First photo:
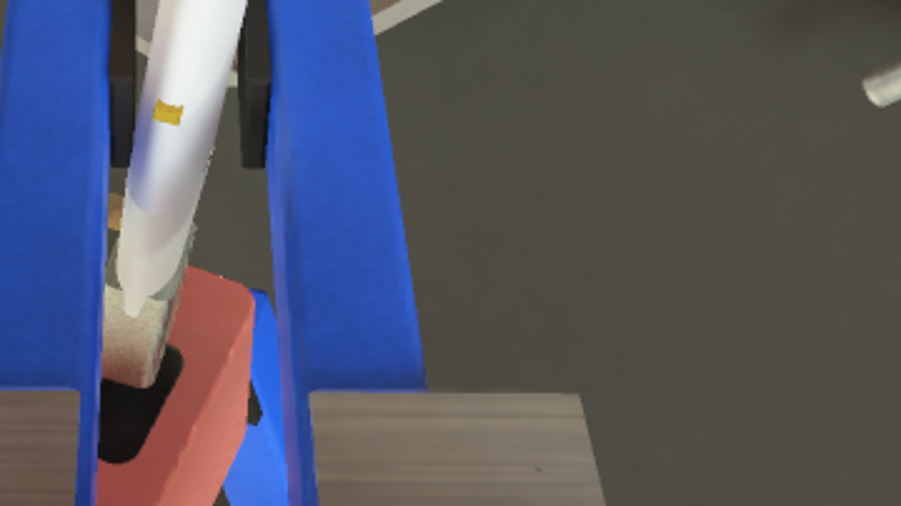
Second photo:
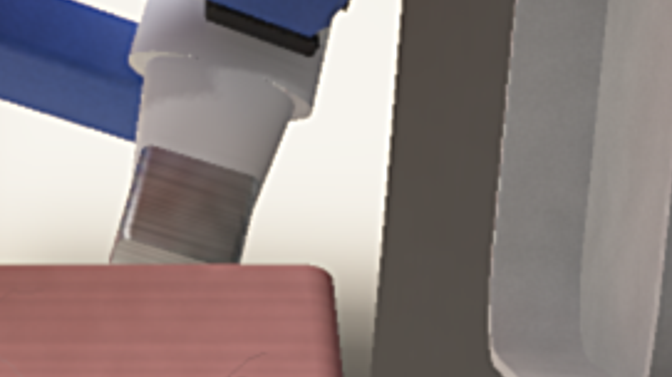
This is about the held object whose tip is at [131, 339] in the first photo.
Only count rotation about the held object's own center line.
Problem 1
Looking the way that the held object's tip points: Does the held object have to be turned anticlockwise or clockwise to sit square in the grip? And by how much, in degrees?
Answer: anticlockwise, 13 degrees
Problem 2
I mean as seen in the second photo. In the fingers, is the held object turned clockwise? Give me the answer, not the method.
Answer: no
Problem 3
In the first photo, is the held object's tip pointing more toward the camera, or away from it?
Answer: away
